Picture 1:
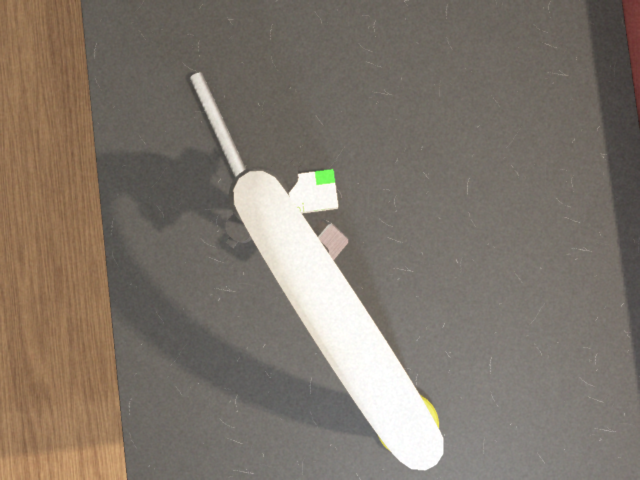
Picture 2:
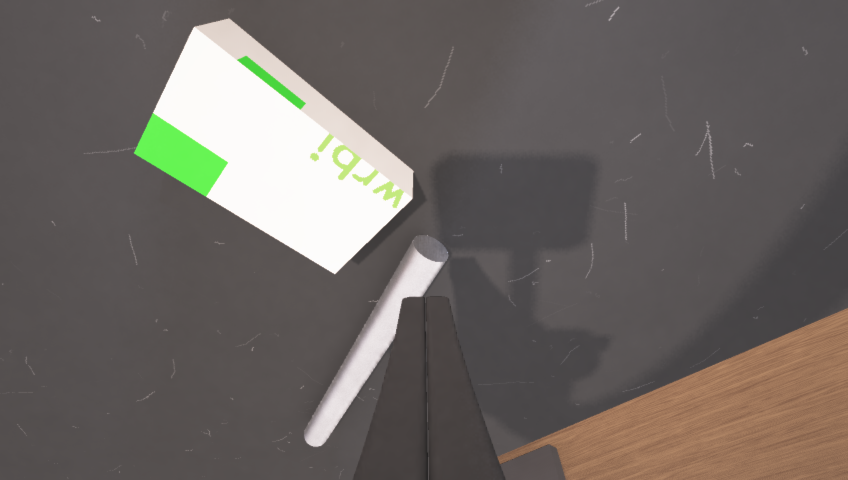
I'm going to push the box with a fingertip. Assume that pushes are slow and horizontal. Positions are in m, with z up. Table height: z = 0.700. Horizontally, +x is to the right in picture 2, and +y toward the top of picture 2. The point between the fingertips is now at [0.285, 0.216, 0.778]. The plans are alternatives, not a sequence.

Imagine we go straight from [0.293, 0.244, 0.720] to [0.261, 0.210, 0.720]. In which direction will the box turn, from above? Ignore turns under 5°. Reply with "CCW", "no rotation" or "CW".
CW

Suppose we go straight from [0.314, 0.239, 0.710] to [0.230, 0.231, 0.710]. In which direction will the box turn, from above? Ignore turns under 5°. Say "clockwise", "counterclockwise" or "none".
clockwise

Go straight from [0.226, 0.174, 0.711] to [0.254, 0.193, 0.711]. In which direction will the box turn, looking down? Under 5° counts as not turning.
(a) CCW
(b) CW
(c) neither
a
